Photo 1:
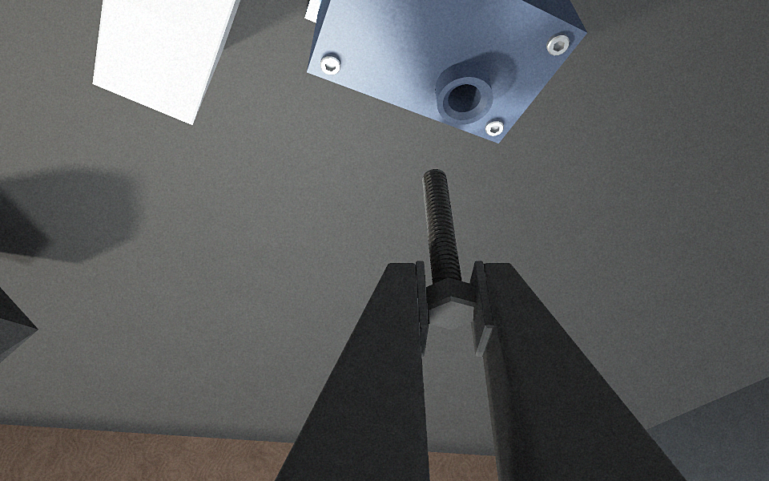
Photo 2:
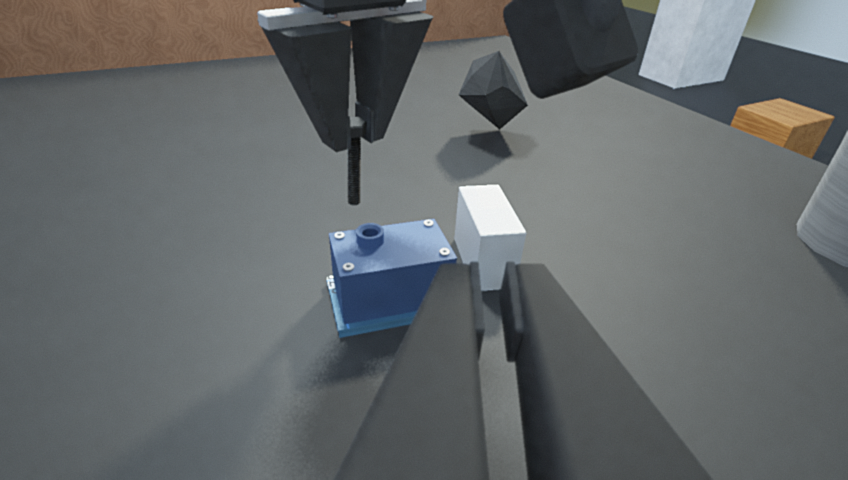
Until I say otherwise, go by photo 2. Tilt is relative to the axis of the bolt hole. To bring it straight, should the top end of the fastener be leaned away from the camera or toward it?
Lean it 4 degrees away from the camera.
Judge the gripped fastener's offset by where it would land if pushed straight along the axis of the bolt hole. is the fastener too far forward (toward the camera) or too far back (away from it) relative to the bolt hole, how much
too far back, 25.6 mm
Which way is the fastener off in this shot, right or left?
It's off to the left.
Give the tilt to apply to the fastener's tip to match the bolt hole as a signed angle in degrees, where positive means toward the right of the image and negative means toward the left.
+2°
